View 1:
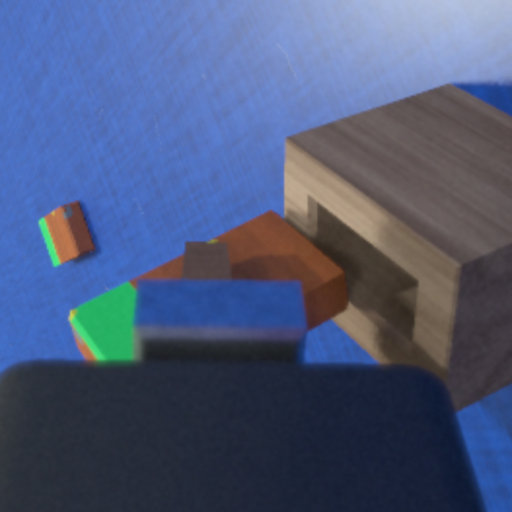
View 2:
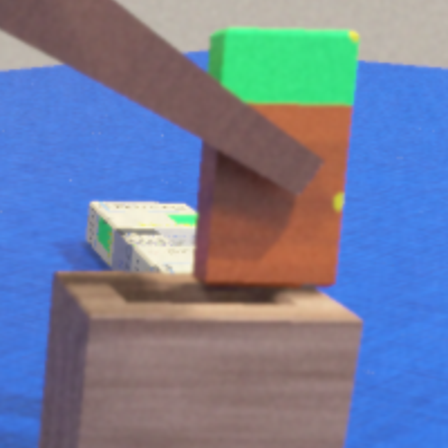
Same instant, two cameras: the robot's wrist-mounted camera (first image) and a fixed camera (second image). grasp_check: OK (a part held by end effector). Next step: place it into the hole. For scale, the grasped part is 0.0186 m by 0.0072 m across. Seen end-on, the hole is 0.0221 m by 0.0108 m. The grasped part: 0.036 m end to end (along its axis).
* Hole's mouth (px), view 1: (357, 271)
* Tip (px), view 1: (311, 255)
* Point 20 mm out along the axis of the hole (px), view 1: (237, 322)
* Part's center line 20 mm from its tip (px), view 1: (197, 316)
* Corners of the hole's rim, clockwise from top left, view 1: (311, 203), (412, 283), (406, 346), (310, 262)
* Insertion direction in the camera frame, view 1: [0.86, -0.27, 0.44]
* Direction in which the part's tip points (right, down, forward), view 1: [0.85, -0.39, 0.36]
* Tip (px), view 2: (261, 284)
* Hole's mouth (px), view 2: (199, 293)
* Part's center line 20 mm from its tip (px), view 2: (274, 144)
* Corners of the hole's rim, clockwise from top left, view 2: (113, 282), (264, 285), (289, 303), (132, 301)
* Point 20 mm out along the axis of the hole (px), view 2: (216, 153)
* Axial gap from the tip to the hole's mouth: 0.0006 m
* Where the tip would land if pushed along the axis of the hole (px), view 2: (261, 288)
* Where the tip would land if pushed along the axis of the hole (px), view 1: (315, 254)
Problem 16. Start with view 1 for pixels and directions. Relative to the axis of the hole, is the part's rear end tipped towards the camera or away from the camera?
Away
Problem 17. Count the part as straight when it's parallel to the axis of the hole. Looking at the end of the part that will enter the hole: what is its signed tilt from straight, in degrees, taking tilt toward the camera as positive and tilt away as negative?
6°
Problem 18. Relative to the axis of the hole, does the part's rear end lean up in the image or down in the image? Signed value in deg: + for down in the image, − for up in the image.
6
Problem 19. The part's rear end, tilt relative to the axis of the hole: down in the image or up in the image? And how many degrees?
6 deg down
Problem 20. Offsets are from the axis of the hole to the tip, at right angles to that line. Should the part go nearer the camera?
Yes
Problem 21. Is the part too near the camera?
No
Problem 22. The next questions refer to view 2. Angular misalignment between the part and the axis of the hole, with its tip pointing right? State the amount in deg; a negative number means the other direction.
2
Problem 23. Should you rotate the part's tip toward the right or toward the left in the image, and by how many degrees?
Toward the left, 2°
